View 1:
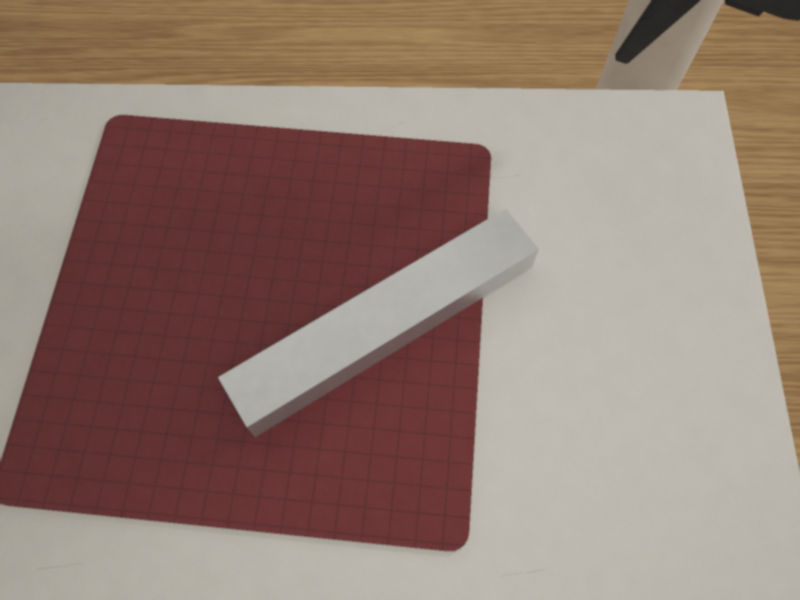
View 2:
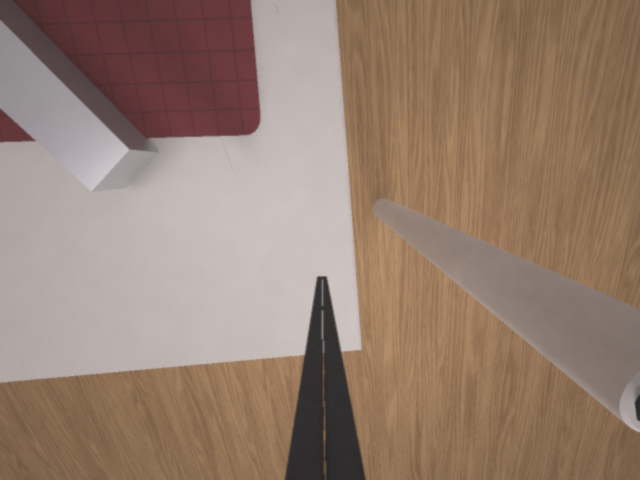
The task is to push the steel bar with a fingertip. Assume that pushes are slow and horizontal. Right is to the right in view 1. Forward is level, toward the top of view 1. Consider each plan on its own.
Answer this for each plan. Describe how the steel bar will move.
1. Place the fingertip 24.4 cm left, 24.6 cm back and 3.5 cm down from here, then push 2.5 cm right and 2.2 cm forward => It slides along with almost no turn.
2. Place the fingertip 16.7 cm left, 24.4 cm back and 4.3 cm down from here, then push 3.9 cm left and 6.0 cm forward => It slides, and turns clockwise by about 15° (seen from above).
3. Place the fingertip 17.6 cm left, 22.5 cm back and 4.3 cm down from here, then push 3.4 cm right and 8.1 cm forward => It slides along with almost no turn.
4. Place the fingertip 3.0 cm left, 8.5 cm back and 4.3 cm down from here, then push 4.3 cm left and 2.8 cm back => It slides along with almost no turn.
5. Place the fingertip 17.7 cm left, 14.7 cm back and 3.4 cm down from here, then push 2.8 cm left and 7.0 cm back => It slides, and turns counterclockwise by about 15° (seen from above).
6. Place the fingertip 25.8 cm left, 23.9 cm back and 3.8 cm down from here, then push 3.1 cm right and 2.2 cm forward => It slides along with almost no turn.
